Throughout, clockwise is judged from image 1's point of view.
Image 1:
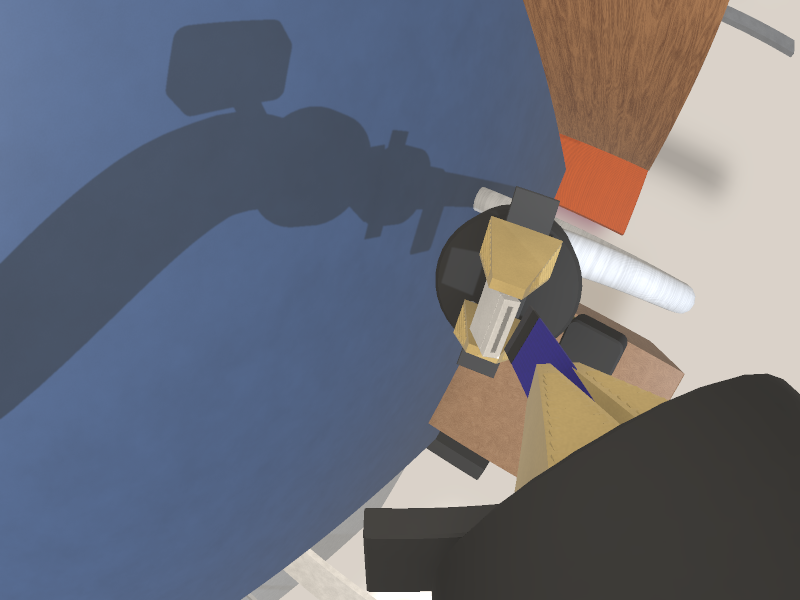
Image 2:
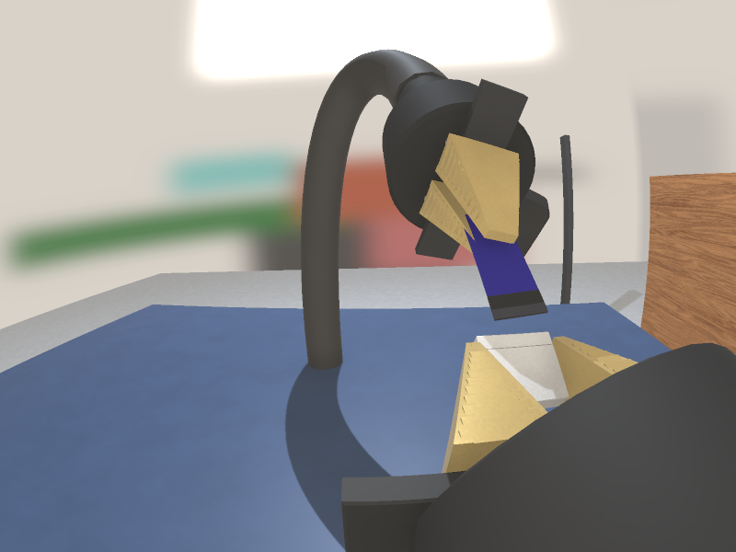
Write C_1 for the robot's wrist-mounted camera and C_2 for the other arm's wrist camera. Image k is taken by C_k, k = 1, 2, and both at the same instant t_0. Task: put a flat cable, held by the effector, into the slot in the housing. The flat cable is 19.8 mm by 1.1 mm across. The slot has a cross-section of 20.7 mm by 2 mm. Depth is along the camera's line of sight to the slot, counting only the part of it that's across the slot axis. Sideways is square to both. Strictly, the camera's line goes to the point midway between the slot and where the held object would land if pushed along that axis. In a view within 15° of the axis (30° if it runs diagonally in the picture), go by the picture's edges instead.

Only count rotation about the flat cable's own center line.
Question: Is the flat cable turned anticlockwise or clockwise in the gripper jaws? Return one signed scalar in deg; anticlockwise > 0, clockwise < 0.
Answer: -21

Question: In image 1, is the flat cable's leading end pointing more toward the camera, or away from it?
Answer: Away
